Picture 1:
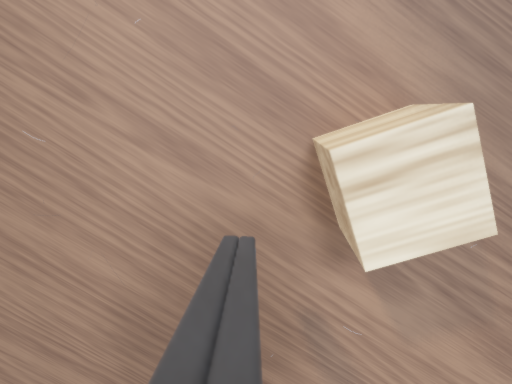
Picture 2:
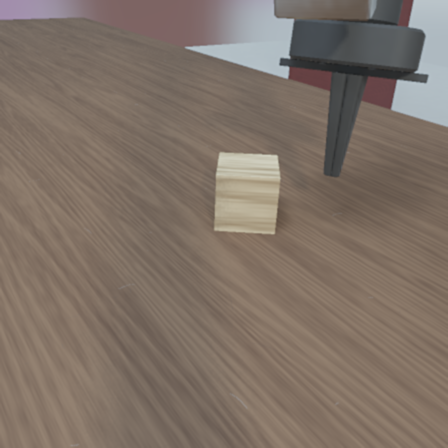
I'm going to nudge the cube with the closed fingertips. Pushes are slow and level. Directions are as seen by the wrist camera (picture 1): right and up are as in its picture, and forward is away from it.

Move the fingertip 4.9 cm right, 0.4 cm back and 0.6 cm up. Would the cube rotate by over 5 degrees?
Yes

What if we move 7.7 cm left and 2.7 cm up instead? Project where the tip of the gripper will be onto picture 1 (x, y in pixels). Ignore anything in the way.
[39, 172]

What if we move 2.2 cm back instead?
[235, 252]

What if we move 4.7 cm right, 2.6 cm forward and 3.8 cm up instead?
[343, 151]

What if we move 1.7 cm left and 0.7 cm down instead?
[196, 260]

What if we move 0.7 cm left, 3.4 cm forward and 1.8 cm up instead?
[228, 194]

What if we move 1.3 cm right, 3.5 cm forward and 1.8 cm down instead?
[268, 267]
